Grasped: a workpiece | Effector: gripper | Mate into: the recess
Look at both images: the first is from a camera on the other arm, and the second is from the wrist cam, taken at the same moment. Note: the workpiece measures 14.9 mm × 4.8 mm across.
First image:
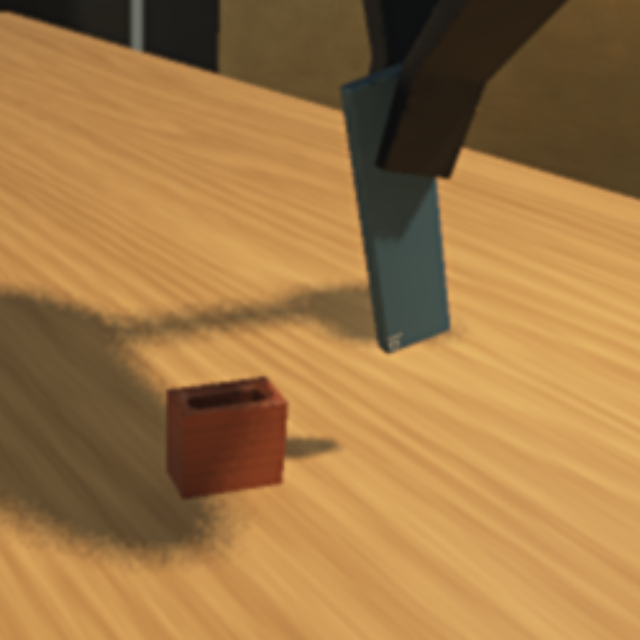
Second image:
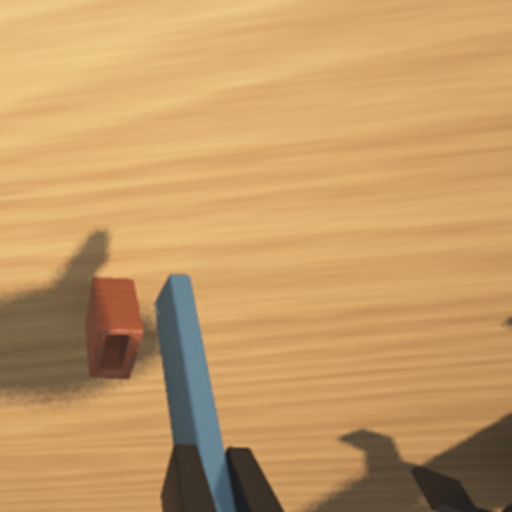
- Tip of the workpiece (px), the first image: x=414, y=338
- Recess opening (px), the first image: x=226, y=394
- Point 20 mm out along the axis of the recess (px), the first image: x=229, y=303
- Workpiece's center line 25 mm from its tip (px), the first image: x=400, y=226
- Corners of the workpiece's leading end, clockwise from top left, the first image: x=376, y=346, x=440, y=321, x=452, y=330, x=387, y=356
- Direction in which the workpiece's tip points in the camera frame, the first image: [0.26, 0.77, 0.58]
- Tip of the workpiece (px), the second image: x=170, y=289
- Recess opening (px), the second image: x=115, y=356
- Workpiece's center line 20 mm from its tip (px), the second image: x=185, y=379
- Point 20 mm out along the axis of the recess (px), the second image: x=123, y=422
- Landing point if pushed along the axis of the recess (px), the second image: x=162, y=258
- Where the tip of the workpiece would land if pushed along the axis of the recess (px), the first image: x=407, y=383
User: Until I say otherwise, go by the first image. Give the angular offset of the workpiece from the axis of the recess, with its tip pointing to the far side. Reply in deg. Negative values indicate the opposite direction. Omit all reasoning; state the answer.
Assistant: 8
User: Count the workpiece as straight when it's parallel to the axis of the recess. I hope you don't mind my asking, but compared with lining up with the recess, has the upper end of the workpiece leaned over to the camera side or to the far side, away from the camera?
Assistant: Camera side
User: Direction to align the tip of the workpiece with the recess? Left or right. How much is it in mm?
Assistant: 37.2 mm left
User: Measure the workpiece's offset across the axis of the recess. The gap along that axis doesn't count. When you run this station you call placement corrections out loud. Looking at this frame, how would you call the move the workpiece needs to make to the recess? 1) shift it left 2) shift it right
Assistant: 1
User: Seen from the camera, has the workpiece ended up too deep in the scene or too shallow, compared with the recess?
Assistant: Too deep
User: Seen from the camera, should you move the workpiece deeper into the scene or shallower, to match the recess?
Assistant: Shallower
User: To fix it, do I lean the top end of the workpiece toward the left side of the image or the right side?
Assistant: Right side
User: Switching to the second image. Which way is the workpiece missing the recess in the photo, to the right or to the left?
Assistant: It's missing it to the right.
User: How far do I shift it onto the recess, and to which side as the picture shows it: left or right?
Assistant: 16.8 mm to the left
